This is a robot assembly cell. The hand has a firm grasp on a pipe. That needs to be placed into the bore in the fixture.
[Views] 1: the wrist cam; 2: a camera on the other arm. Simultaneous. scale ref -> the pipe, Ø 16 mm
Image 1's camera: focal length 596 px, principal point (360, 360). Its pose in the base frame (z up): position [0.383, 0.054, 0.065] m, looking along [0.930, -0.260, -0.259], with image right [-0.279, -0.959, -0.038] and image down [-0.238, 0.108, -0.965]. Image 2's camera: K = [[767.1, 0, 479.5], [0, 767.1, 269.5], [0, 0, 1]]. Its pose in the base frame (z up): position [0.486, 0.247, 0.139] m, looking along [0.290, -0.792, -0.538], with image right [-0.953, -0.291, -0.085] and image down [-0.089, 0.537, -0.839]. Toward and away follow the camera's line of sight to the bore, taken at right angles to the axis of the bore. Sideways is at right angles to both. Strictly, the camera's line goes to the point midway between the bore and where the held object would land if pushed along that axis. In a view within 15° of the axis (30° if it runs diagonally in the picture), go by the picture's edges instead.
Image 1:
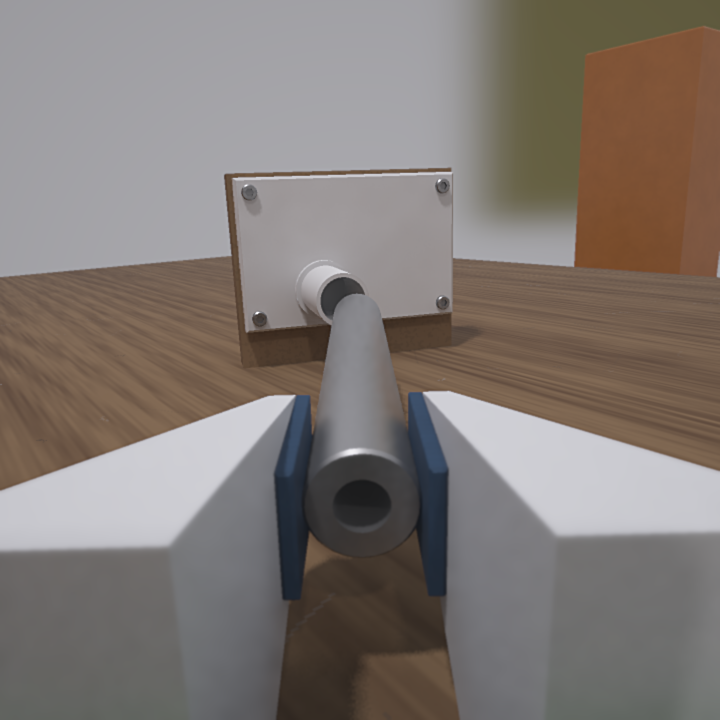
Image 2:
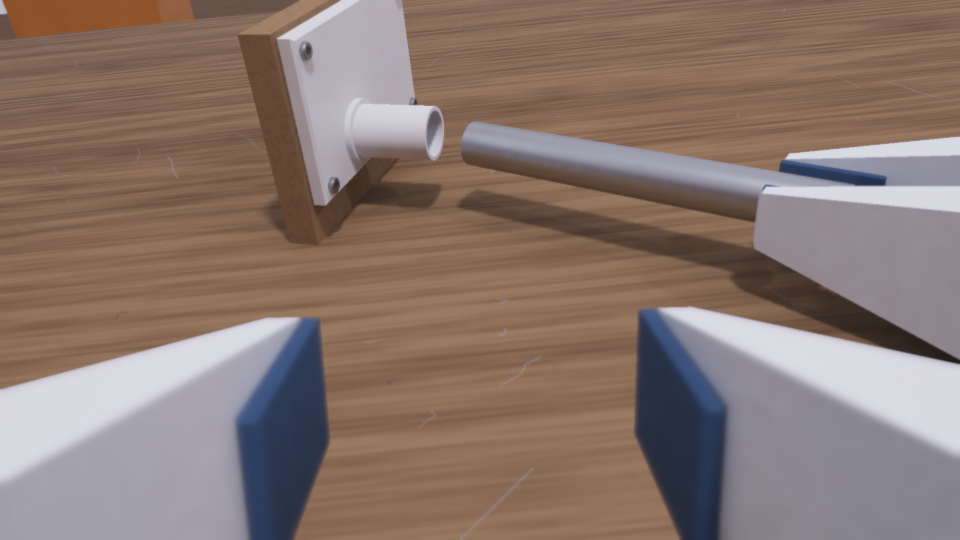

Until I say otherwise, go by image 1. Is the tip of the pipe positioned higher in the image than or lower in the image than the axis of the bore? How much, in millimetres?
2.5 mm lower
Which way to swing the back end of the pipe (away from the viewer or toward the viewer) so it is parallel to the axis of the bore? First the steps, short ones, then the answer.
Tip at (357, 317)
50 mm back along its center line: (358, 354)
If it were straight, that would be at (410, 350)
The difference has a component of 39.3 px toward the viewer
At about 3.57 px/mm, that's 39.3 / 3.57 = 11.0 mm
Its back end leans asin(11.0 / 50) = 13° that way, so its tip points away from the viewer
So: away
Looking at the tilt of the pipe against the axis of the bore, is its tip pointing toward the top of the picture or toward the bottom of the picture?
up
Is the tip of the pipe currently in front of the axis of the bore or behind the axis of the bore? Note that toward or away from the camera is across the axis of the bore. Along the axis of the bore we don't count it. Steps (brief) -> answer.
Image 1: tip at (357, 317), bore at (343, 300)
Image 2: tip at (473, 143), bore at (434, 133)
Let g be the gap along the axis, d the offset away from image 1's camera, and s the offset downward in image 1
s ≈ 2.5 mm
In image 1 it looks 6.9 mm out along the axis: 0.29 g + 0.96 d - 0.02 s = 6.9
In image 2 it looks 14.1 mm out along the axis: 0.93 g + 0.35 d - 0.07 s = 14.1
Solving: g = 14.2 mm, d = 2.9 mm
So: behind
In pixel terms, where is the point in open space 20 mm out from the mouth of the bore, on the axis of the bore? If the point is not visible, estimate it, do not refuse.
(358, 309)
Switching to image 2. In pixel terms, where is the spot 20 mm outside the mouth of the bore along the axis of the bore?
(486, 135)
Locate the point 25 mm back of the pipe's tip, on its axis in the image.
(532, 154)
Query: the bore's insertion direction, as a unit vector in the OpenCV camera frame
[-0.95, -0.09, 0.29]
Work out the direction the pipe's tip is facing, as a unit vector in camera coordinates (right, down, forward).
[-0.84, -0.24, 0.49]
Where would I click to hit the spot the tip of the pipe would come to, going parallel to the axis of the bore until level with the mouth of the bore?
(437, 141)
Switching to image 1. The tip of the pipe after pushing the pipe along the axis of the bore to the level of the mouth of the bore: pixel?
(346, 310)
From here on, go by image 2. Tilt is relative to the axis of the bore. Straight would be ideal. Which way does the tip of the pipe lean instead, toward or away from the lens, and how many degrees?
Away from the lens, 14°
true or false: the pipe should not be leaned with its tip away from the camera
true
